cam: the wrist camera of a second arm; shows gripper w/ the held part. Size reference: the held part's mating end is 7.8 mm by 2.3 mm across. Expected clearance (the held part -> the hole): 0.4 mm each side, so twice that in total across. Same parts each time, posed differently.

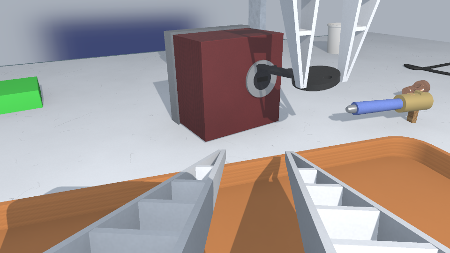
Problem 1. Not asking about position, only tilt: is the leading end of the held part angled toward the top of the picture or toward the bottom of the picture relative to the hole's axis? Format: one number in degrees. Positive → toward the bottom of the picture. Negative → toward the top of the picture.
4
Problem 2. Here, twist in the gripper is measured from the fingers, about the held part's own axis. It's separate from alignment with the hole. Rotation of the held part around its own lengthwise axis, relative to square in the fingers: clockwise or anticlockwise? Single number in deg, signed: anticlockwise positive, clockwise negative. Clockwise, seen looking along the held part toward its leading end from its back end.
13

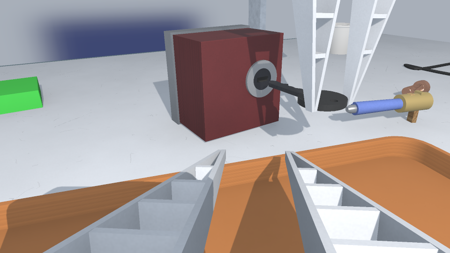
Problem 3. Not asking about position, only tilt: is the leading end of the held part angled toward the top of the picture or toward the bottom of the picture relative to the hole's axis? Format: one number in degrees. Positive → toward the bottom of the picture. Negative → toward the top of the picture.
0
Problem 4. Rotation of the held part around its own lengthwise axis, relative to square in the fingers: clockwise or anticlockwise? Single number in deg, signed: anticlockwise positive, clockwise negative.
3

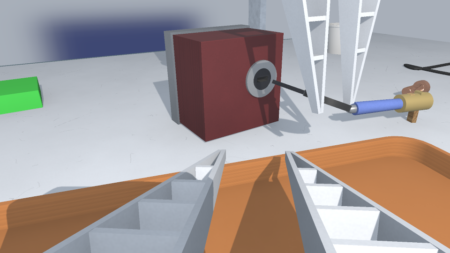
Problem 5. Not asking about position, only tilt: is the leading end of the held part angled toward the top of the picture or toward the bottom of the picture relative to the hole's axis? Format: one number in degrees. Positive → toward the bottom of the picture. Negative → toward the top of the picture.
-1
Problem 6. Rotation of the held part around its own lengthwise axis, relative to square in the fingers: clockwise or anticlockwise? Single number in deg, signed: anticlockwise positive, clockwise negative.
-23
